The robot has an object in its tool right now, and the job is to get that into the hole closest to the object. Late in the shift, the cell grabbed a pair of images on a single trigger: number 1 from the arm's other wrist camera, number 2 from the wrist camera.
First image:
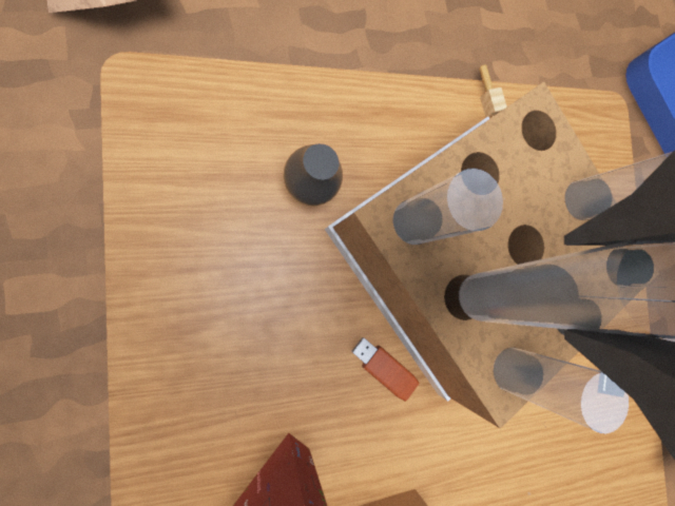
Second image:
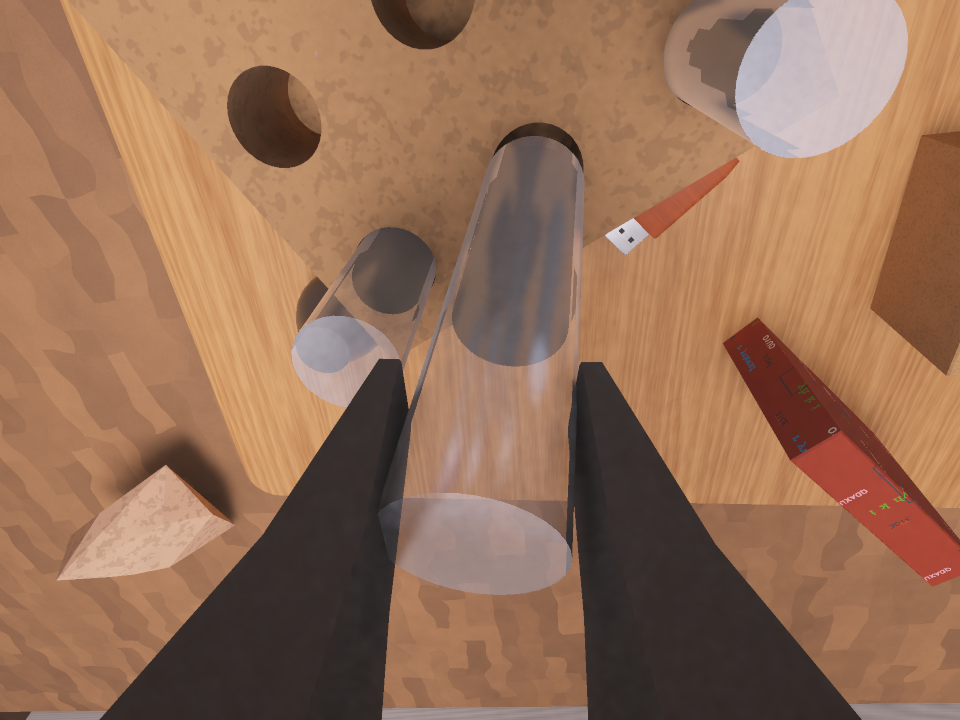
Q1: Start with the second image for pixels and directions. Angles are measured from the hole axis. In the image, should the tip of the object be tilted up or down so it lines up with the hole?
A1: down
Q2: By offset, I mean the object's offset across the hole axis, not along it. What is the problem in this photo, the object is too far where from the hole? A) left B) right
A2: A
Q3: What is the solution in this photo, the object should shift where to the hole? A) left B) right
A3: B
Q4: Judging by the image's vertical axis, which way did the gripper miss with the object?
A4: Up
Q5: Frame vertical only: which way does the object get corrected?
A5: Toward the bottom
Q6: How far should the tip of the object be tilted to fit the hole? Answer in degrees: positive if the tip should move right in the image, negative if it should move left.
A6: -5°
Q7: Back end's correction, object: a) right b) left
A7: a
